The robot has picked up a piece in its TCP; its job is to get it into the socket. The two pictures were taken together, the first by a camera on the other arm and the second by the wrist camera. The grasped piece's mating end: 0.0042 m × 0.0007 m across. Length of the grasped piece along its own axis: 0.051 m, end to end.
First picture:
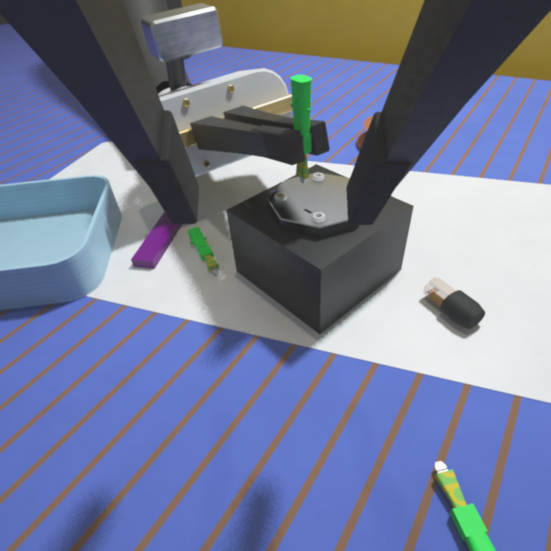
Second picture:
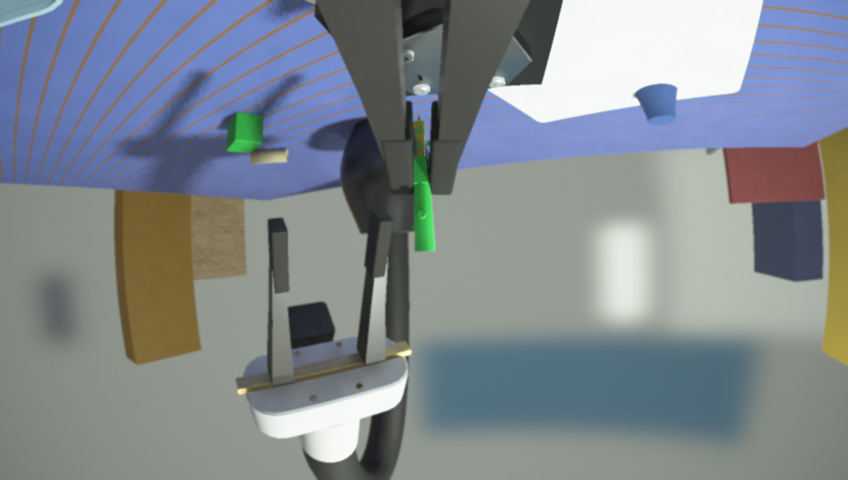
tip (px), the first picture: (302, 182)
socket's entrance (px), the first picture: (307, 211)
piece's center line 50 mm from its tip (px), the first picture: (301, 81)
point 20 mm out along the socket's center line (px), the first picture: (307, 177)
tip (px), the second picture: (418, 112)
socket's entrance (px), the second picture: (419, 78)
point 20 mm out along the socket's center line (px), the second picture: (422, 124)
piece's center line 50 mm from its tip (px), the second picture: (424, 247)
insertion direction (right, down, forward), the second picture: [-0.05, -1.00, 0.01]
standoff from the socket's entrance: 16.0 mm
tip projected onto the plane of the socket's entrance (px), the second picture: (417, 74)
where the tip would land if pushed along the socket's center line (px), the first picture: (303, 209)
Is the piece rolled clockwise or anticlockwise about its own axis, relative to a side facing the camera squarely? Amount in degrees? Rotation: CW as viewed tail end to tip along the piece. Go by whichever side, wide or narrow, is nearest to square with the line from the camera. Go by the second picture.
Can't tell exactly from this view: somewhere between 3.0° clockwise and 38.0° anticlockwise. A closer look or another angle would help.
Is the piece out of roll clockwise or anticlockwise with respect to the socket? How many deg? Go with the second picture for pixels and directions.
Unclear from this view: somewhere between 38.0° clockwise and 3.0° anticlockwise. I'd look again from closer, or from another side.
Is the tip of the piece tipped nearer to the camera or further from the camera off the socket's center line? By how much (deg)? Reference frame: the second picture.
nearer, 1.1°
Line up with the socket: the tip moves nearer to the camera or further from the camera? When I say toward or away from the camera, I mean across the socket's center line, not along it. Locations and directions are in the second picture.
further
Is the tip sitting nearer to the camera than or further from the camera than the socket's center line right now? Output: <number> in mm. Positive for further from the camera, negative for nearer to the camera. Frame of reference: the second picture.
-3.1
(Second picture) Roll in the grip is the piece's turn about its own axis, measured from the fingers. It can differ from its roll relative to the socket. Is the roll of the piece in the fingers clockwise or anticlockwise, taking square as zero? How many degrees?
Unclear from this view: probably between 4.0° clockwise and 37.0° anticlockwise. I'd look again from closer, or from another side.
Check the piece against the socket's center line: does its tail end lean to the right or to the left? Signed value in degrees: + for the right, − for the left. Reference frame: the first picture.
0.3
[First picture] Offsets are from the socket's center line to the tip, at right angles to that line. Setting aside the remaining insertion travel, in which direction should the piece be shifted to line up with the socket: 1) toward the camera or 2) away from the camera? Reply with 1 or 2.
1
